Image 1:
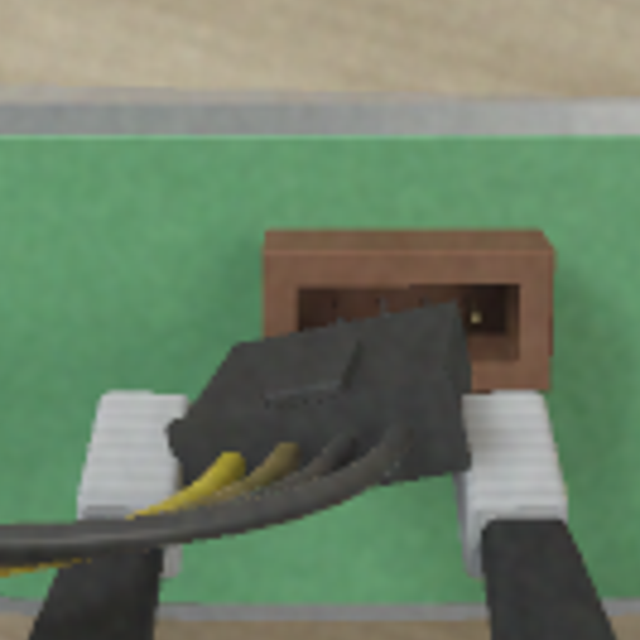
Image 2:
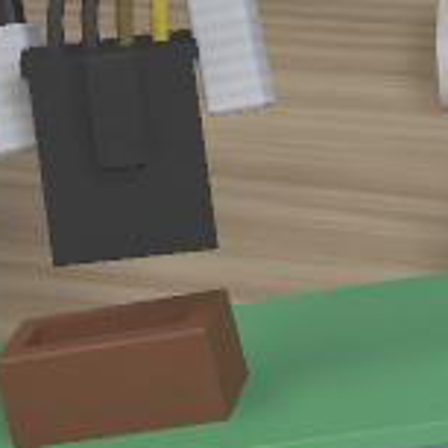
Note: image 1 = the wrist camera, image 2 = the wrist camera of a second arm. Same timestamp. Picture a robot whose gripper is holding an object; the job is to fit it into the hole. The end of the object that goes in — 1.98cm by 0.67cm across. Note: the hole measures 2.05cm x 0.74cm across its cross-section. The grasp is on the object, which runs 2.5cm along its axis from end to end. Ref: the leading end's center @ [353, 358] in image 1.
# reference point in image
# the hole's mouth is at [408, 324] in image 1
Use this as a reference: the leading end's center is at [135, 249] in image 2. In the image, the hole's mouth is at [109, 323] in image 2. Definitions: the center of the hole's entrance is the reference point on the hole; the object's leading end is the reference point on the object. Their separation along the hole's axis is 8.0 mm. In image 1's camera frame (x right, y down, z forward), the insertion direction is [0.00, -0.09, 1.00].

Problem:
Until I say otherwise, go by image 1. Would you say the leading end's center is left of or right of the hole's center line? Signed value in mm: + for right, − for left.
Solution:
-5

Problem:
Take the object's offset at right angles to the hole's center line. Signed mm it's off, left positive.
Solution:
5 mm

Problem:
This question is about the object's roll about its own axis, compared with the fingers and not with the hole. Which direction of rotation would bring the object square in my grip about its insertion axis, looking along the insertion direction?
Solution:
Clockwise

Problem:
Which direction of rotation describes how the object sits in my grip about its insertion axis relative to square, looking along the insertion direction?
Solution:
Counterclockwise

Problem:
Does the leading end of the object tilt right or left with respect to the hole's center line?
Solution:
right

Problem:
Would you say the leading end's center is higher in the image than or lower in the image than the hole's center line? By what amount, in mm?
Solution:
1 mm lower

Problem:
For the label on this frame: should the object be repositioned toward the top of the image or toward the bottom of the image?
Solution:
Top

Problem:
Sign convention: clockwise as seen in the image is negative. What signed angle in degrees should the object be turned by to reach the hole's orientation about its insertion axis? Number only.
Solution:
-13

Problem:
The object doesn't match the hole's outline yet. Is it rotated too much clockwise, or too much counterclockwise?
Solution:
It's rotated too much counterclockwise.
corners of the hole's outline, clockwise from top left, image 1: [296, 285], [520, 284], [519, 362], [297, 363]
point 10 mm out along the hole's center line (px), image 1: [414, 353]
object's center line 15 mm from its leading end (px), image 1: [332, 409]
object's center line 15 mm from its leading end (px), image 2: [119, 127]
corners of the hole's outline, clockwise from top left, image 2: [38, 325], [196, 299], [184, 322], [22, 347]
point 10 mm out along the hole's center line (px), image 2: [88, 243]
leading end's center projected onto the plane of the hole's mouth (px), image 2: [152, 314]
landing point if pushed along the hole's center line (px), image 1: [351, 334]

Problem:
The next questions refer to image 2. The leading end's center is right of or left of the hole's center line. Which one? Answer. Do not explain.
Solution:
right

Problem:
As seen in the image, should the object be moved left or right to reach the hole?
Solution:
Left
